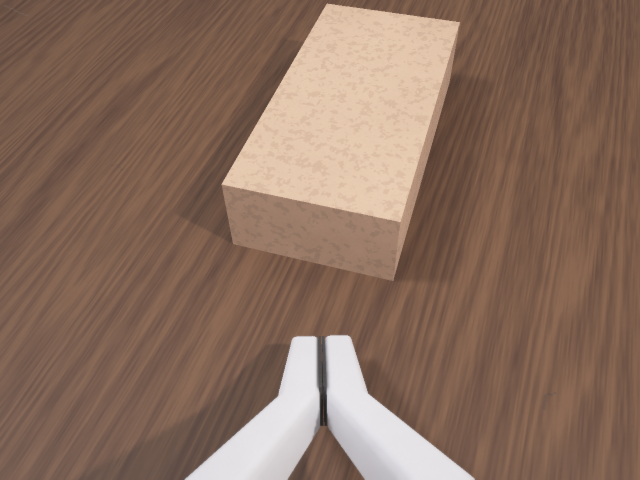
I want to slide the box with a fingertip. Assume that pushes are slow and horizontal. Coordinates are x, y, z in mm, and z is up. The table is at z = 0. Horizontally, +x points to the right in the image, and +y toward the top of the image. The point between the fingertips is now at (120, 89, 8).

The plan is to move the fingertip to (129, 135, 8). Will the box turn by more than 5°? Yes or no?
No

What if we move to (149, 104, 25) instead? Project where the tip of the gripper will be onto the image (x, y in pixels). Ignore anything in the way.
(437, 266)
